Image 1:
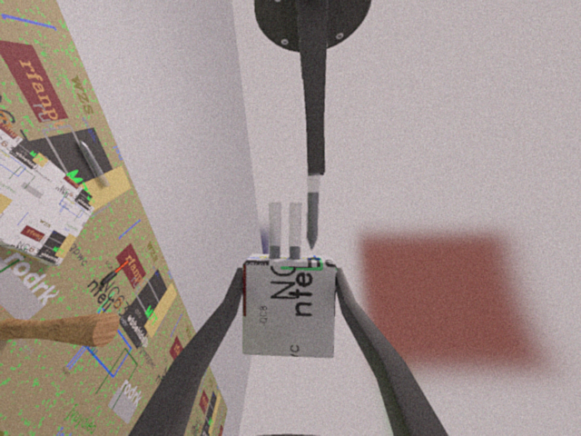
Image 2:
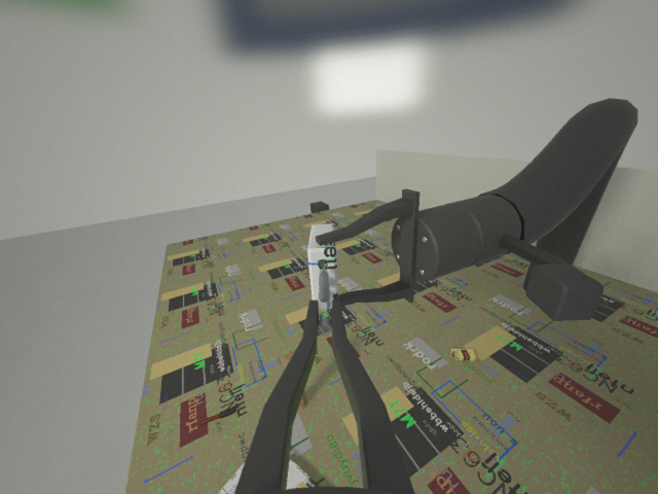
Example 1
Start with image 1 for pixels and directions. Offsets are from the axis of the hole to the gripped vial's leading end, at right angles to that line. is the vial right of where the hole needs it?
no
